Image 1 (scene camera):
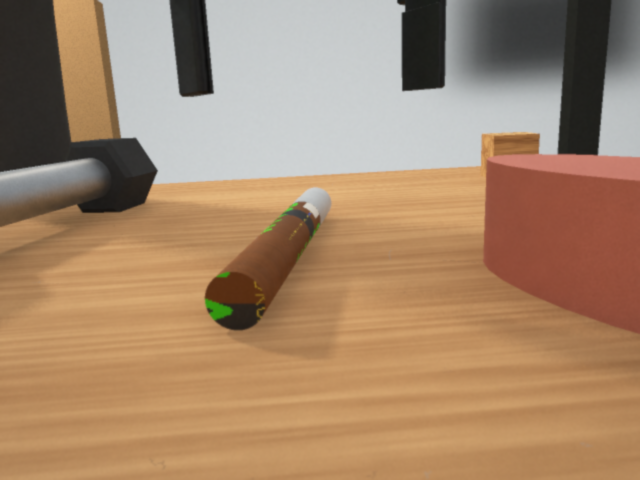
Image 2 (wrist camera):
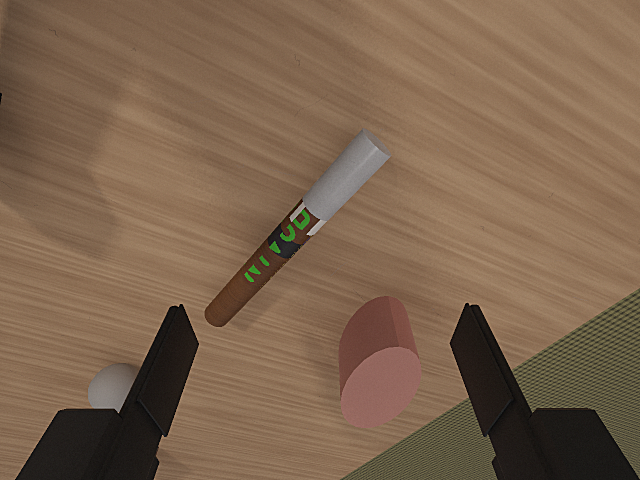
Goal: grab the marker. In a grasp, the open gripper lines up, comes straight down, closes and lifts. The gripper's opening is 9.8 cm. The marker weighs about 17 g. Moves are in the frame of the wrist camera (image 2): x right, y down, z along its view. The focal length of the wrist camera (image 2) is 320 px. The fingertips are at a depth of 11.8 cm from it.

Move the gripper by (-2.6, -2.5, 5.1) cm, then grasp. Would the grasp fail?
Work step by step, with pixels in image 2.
Open fingertips: (181, 252) and (366, 251)
Their height above the table: 0.6 cm
Way in: clear.
The fingers overlap it by 1.1 cm from their tips.
Width at the pads: 3.3 cm
Once gripped, the pads press on it head-on.
Weight: about 17 g
Center of mass: (280, 246), 0.8 cm horizontally from the middle of where it's gripped
The pads can hold that.
Answer: No
